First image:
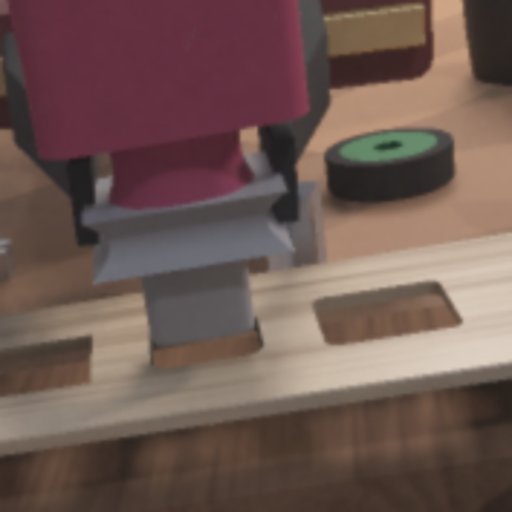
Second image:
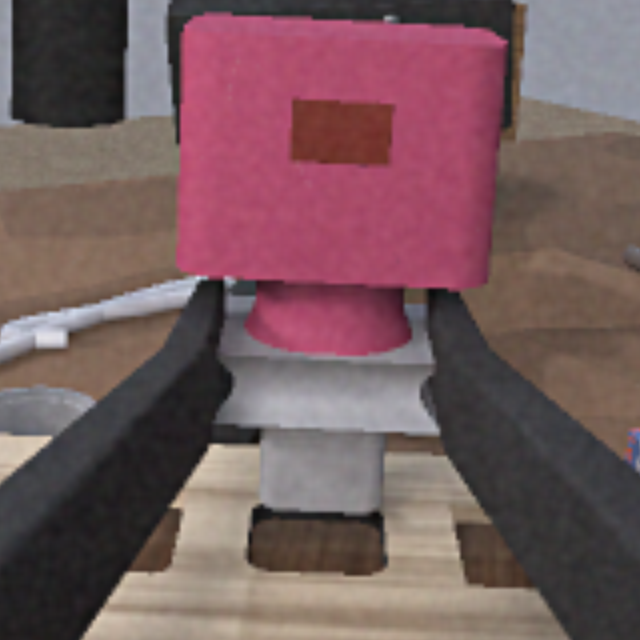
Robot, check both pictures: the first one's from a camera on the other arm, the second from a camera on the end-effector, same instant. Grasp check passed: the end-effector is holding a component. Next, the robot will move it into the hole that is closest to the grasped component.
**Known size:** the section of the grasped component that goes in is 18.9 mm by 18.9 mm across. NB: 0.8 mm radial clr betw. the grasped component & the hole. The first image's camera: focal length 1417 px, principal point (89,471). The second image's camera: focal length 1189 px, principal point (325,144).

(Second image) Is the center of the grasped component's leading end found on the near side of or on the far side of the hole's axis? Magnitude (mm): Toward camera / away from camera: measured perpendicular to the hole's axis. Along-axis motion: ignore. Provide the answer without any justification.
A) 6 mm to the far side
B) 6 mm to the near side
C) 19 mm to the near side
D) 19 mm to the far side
A
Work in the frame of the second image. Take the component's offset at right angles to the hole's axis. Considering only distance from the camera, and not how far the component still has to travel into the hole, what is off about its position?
It is too far from the camera
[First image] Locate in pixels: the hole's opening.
(204,340)
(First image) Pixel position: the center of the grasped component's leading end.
(201,322)
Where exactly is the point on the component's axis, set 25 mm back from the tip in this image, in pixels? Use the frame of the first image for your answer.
(181,191)
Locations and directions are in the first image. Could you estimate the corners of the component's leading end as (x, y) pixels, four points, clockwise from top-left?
(151,312), (245,297), (254,332), (154,348)
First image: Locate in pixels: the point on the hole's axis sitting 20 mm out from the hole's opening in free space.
(189,240)
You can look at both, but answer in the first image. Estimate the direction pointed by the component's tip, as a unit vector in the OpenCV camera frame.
[0.17, 0.88, 0.45]
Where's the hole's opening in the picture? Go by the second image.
(317,536)
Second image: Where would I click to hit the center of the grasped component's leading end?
(320,483)
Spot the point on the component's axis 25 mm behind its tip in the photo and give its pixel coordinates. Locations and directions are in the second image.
(328,333)
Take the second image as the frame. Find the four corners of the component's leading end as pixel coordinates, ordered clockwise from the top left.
(266,455), (374,460), (379,514), (260,509)
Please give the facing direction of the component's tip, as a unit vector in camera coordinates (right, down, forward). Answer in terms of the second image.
[-0.05, 0.98, 0.19]
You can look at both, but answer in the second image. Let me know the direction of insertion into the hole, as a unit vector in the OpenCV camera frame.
[-0.05, 0.98, 0.19]
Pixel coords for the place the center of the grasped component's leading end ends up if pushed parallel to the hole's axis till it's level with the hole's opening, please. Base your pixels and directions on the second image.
(318,518)
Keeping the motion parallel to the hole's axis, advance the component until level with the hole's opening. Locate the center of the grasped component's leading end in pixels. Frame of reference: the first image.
(205,351)
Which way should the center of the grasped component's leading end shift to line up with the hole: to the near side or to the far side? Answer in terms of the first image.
Far side
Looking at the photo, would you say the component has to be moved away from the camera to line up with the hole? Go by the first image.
Yes
